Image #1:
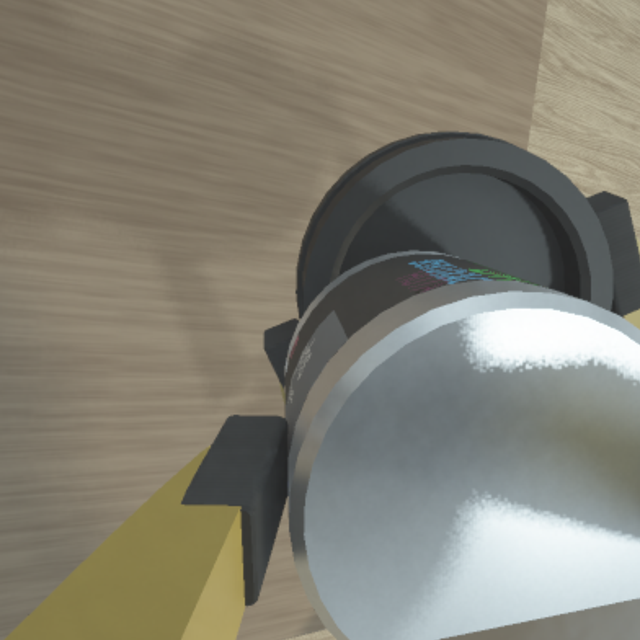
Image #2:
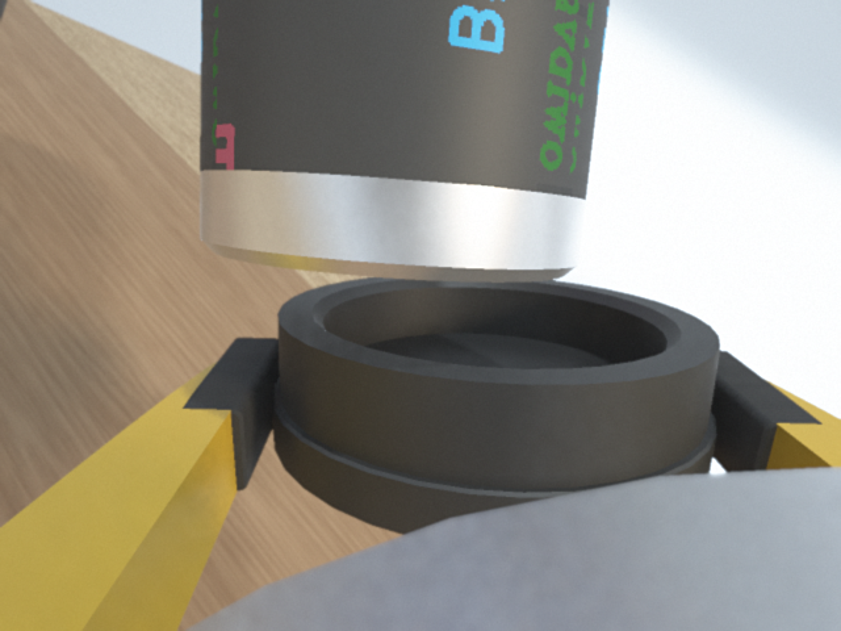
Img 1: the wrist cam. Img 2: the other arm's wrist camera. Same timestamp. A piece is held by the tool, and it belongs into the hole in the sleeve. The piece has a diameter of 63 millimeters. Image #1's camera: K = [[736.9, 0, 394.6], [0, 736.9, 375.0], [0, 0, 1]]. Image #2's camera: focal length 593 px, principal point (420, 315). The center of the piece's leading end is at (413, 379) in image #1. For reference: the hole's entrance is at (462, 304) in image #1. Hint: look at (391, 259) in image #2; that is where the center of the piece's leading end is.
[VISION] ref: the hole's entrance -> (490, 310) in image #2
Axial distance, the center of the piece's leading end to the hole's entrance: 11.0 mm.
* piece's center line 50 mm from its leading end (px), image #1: (461, 445)
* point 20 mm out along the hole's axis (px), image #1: (482, 324)
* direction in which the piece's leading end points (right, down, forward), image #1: [-0.15, -0.23, 0.96]
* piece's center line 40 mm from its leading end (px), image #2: (407, 14)
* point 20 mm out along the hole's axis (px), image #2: (497, 206)
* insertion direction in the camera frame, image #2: [-0.03, 0.97, 0.24]
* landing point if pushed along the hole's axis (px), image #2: (390, 320)
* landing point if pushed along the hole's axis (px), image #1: (406, 365)

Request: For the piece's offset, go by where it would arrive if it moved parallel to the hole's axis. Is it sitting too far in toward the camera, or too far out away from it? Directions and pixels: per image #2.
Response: Too far in toward the camera

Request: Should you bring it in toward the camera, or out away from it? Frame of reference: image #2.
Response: Out away from it

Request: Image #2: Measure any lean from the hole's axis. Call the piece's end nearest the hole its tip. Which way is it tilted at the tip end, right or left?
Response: left

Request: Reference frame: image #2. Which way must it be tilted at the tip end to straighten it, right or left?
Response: right

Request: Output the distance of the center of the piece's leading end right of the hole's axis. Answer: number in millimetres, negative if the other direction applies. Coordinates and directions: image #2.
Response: -18.6

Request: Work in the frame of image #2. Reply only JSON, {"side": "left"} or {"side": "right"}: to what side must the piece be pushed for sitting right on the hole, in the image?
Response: {"side": "right"}

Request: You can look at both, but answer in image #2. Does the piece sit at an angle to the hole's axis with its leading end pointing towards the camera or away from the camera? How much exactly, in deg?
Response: towards, 4.4°

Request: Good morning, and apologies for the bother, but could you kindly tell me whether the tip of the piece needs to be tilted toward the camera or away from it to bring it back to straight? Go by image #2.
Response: Away
